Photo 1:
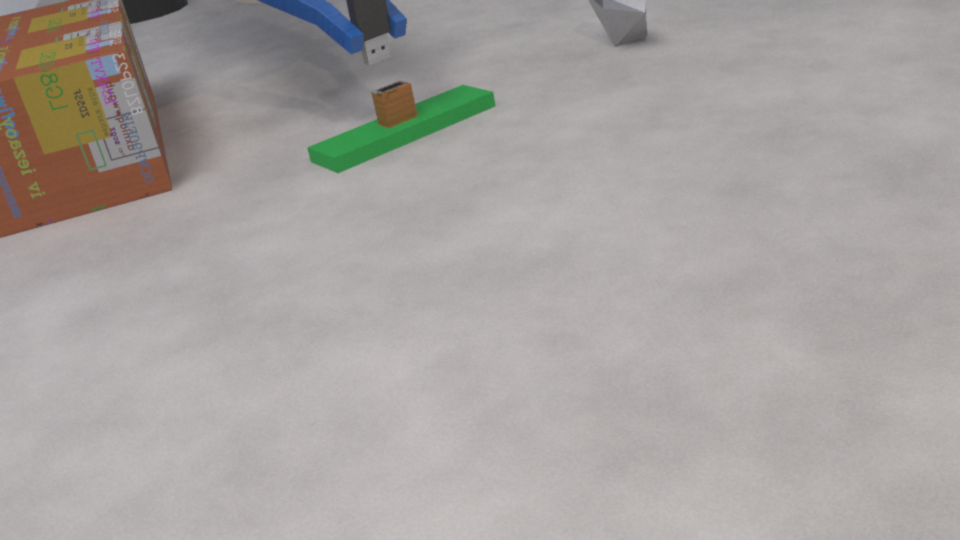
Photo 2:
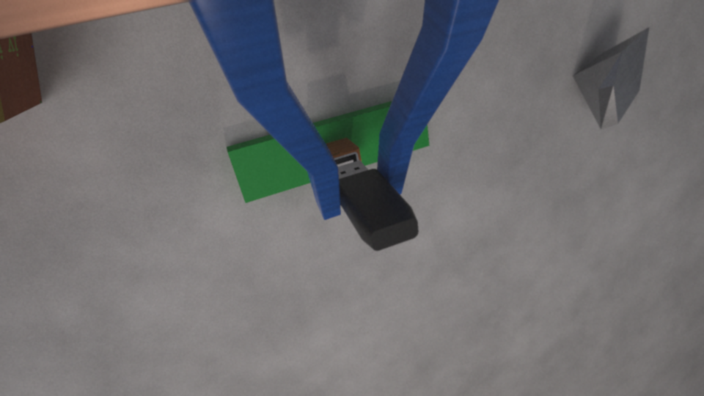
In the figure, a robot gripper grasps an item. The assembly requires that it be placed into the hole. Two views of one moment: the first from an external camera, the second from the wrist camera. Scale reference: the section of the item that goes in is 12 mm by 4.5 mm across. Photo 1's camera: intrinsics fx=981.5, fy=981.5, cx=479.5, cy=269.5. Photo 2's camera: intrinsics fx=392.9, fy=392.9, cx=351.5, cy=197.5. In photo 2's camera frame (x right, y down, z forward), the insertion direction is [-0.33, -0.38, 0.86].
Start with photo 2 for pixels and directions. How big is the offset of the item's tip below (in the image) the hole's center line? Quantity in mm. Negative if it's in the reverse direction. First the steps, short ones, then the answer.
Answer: Tip at [346, 169], hole at [342, 163]
Gap along the axis ≈ 12.9 mm
Pushed straight in, it lands at [336, 159]
Its miss has a component of 4.8 px up in the image
Scale that way ≈ 2.35 px/mm
Offset = 4.8 / 2.35 = 2.0 mm
Answer: -2.0
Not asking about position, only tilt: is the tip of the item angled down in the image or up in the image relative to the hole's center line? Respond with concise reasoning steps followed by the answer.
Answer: Tip at [346, 169]
30 mm back along its center line: [375, 209]
If it were straight, that would be at [376, 200]
The difference has a component of 8.7 px down in the image
At about 2.92 px/mm, that's 8.7 / 2.92 = 3.0 mm
Its rear end leans asin(3.0 / 30) = 6° that way, so its tip points up in the image
Answer: up
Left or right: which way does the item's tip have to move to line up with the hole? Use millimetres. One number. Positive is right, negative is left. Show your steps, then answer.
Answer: Tip at [346, 169], hole at [342, 163]
Gap along the axis ≈ 12.9 mm
Pushed straight in, it lands at [336, 159]
Its miss has a component of 6.7 px left
Scale that way ≈ 2.37 px/mm
Offset = 6.7 / 2.37 = 2.8 mm
Answer: 2.8
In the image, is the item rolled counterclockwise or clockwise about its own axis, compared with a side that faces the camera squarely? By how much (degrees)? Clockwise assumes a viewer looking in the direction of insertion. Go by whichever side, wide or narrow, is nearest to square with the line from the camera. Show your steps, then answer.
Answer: Across its tip, its midline runs from [331, 174] to [361, 164]
Square to the camera, that would run from [333, 179] to [358, 159]
So it's rolled about 23° clockwise
Answer: 23 degrees clockwise
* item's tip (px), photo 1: [377, 60]
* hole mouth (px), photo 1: [390, 87]
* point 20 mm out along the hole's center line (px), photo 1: [381, 44]
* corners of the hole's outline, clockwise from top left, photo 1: [376, 90], [399, 82], [404, 83], [382, 92]
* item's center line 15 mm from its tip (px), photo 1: [371, 28]
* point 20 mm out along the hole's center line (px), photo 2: [359, 180]
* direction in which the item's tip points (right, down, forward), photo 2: [-0.32, -0.47, 0.82]
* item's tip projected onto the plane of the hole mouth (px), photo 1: [383, 87]
